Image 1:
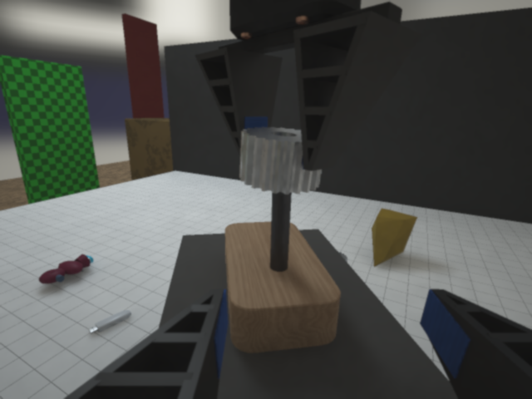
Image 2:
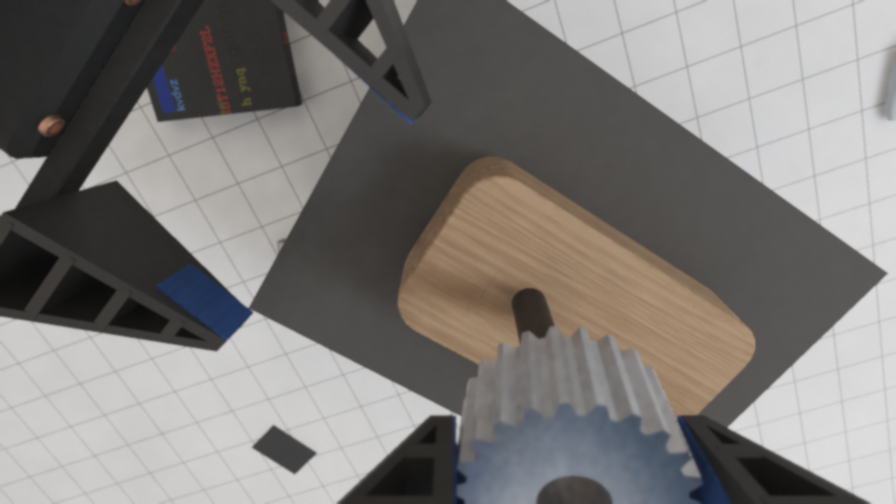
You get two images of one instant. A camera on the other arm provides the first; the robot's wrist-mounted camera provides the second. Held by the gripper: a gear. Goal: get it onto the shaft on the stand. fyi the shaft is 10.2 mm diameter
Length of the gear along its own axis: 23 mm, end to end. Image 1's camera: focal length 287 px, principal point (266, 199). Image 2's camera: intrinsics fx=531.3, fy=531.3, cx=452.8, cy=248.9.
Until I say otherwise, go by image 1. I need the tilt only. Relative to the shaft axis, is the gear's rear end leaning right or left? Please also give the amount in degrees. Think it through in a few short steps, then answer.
Leading end at (279, 179)
20 mm back along its center line: (283, 140)
If it were straight, that would be at (280, 139)
The difference has a component of 2.6 px right
At about 2.07 px/mm, that's 2.6 / 2.07 = 1.3 mm
Its rear end leans asin(1.3 / 20) = 4° that way, so its leading end points left
So: 4° right

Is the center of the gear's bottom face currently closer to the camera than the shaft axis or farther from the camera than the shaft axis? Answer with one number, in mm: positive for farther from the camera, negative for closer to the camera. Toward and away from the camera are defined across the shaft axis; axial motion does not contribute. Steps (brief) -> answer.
Image 1: leading end at (279, 179), shaft at (281, 192)
Image 2: leading end at (562, 412), shaft at (555, 399)
Let g be the gap along the axis, d the offset away from image 1's camera, and s the offset to the right in image 1
s ≈ -1.5 mm
In image 1 it looks 6.5 mm out along the axis: 0.96 g + 0.27 d = 6.5
In image 2 it looks 2.9 mm out along the axis: 0.64 g + 0.68 d + 0.37 s = 2.9
Solving: g = 7.3 mm, d = -1.8 mm
So: -1.8

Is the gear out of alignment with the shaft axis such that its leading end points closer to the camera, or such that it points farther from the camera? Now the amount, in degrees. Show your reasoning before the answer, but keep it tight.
If it were straight, the gear would be seen about 77° from end-on
It's seen about 72° from end-on
Its rear end leans 77 - 72 = 5° closer to the camera, so its leading end points farther from the camera
So: 5° farther
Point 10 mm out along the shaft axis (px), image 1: (282, 173)
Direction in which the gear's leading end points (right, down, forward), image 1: [-0.08, 0.92, 0.38]
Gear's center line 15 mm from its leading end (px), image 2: (569, 468)
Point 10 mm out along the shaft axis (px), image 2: (564, 431)
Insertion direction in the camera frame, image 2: [0.00, -0.38, 0.92]
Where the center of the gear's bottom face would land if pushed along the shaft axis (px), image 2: (555, 390)
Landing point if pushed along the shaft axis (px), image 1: (278, 193)

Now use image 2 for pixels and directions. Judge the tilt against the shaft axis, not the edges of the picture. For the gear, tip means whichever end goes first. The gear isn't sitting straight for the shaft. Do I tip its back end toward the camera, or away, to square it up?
Away

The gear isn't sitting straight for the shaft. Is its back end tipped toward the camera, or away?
Toward
